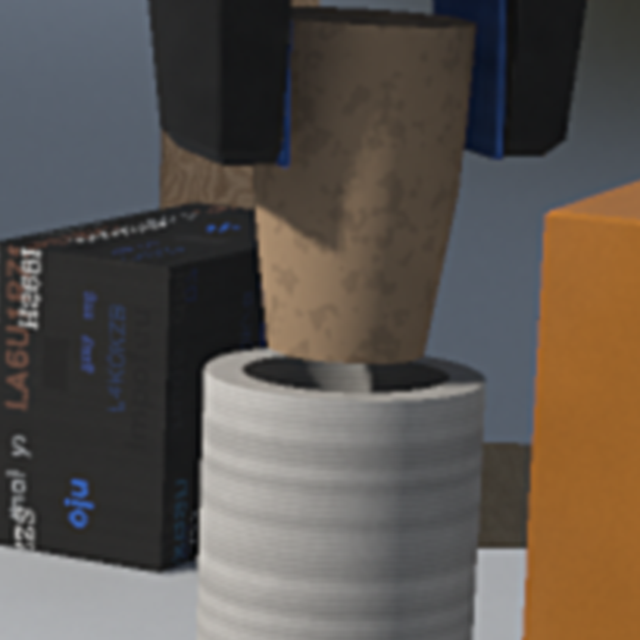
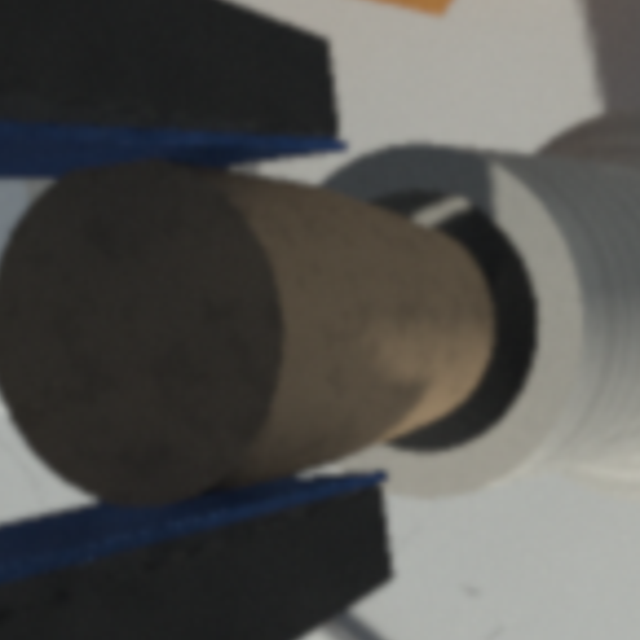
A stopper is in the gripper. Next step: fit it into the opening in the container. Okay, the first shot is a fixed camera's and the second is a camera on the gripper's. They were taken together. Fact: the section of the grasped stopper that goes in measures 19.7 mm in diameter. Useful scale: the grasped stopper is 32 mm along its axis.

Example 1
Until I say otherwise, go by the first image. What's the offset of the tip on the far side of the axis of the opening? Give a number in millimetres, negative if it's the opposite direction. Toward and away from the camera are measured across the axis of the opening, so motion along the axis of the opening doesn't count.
+0.1
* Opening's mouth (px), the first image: [345, 373]
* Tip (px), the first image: [346, 349]
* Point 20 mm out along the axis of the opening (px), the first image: [354, 164]
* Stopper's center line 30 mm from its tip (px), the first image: [364, 33]
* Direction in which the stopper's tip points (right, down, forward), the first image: [-0.06, 0.98, 0.20]
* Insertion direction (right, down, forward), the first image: [-0.04, 0.98, 0.21]
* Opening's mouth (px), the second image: [418, 322]
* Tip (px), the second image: [402, 323]
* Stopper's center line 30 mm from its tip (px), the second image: [148, 331]
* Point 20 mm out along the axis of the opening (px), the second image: [267, 332]
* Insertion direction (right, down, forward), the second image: [0.33, -0.08, 0.94]
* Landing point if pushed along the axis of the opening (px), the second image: [417, 322]
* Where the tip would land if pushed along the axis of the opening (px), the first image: [345, 372]
